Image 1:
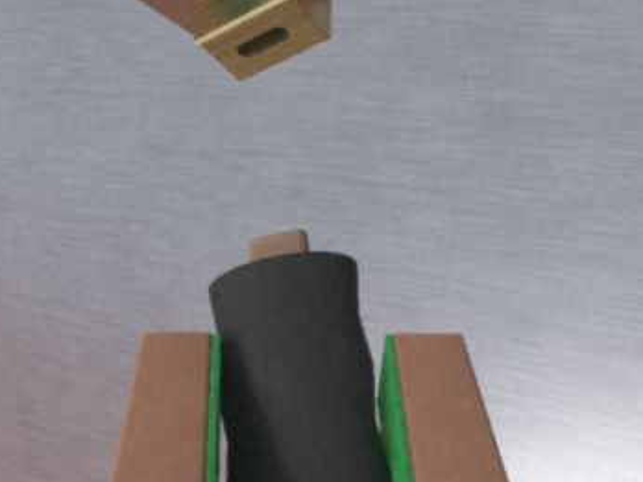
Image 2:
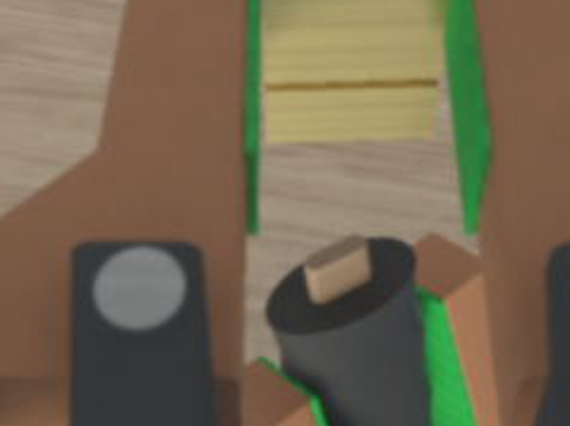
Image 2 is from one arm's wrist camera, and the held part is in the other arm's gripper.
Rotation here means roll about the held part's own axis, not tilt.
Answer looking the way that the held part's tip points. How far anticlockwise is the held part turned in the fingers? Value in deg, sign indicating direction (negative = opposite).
13

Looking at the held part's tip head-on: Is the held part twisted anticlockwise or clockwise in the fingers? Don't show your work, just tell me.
Clockwise
